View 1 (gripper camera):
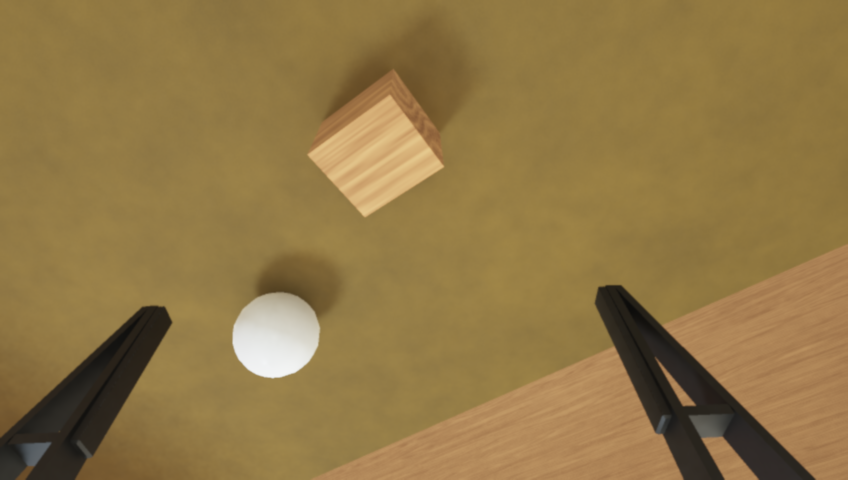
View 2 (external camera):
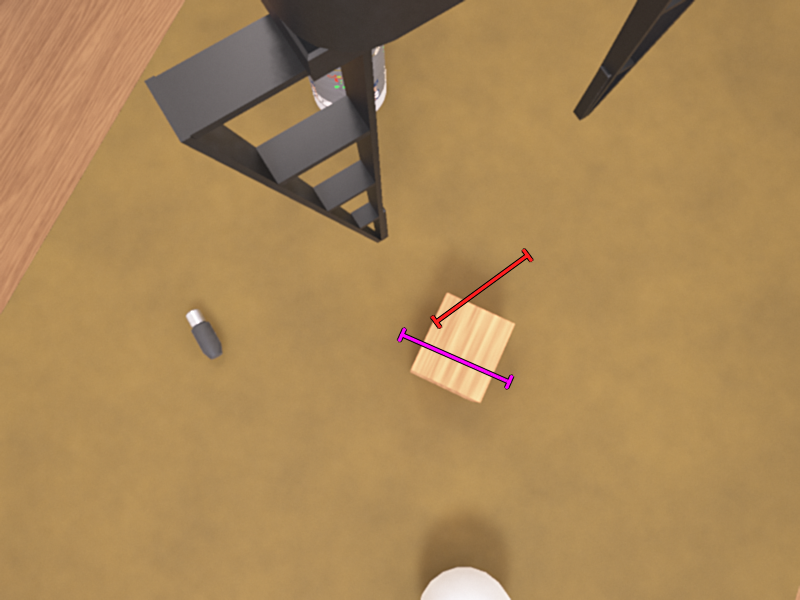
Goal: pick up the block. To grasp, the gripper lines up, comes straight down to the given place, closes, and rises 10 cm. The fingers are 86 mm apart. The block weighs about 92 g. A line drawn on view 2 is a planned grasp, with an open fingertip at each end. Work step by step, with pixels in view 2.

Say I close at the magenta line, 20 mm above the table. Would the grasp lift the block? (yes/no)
Open fingertips: (401, 334) and (509, 382)
Way in: clear.
The fingers overlap it by 30 mm from their tips.
Width at the pads: 51 mm
Once gripped, the pads press on it head-on.
Weight: about 92 g
Center of mass: (459, 349), 7 mm horizontally from the middle of where it's gripped
The pads can hold that.
Answer: yes
